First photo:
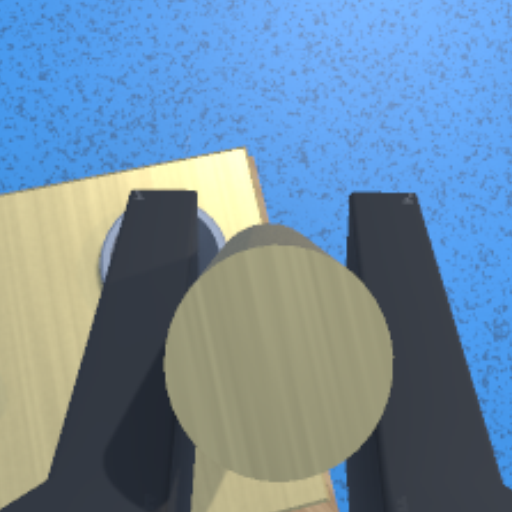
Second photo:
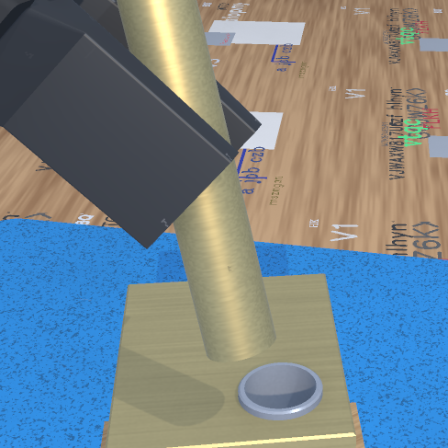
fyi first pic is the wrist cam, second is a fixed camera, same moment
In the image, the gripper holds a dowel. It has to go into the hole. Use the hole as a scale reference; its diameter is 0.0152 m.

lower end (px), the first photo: (268, 280)
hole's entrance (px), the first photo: (165, 260)
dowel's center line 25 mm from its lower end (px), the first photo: (270, 296)
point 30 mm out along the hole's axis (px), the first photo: (181, 212)
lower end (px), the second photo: (241, 344)
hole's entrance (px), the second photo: (280, 386)
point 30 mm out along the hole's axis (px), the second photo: (278, 261)
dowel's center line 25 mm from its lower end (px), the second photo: (212, 225)
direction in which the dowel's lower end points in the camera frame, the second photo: [0.19, 0.96, 0.23]
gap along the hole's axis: 17.8 mm
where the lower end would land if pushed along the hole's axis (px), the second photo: (243, 419)
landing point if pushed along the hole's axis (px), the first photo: (250, 302)
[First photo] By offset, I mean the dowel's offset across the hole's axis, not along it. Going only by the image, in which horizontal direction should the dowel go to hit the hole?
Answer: Leftward
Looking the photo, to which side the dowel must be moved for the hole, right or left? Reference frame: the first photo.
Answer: Left
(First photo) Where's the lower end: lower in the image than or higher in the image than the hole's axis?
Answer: lower
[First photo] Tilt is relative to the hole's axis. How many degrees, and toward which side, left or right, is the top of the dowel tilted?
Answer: 7 degrees, left
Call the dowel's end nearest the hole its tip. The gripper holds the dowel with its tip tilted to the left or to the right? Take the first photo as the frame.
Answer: The tip is tilted to the right.
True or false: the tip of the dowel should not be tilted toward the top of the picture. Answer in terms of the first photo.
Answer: True
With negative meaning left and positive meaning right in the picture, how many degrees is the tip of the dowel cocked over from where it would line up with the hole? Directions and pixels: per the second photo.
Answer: 11°
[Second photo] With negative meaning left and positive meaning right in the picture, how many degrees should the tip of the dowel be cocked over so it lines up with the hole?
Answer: -11°
